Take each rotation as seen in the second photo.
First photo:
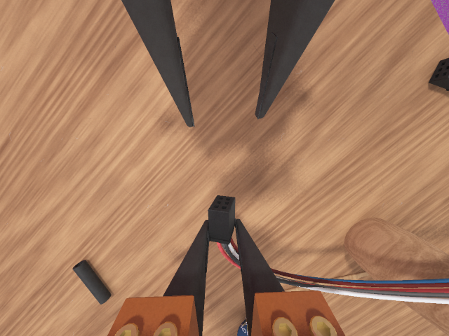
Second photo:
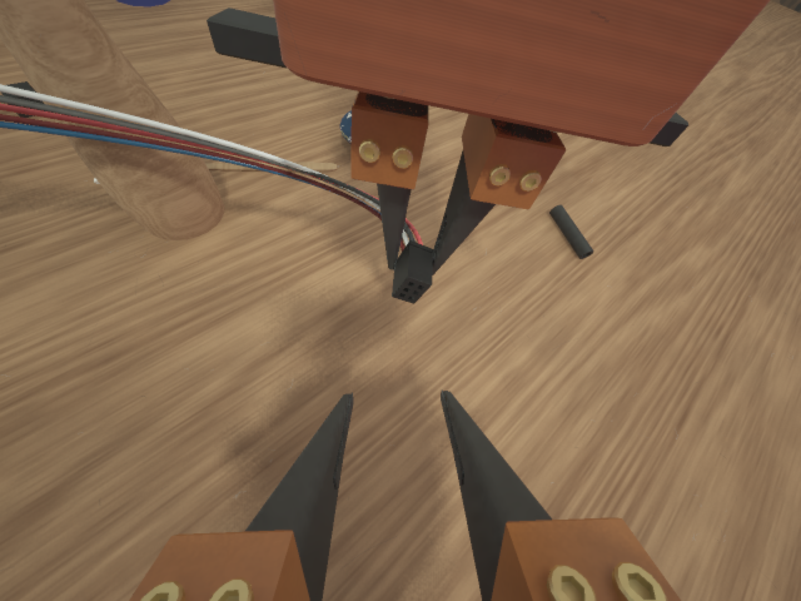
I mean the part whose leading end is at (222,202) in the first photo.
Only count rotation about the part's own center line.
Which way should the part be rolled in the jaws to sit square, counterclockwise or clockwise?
counterclockwise

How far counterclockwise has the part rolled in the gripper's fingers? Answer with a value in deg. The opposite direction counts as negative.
-16
